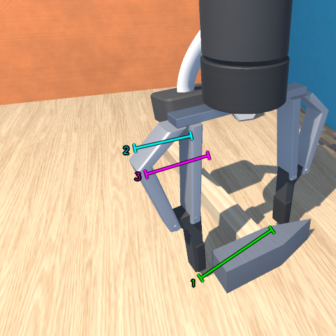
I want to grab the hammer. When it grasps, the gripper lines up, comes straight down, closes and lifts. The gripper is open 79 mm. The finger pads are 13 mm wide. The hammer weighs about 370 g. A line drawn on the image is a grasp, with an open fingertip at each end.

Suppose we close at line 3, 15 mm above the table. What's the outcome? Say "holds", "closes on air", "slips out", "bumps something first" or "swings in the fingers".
swings in the fingers
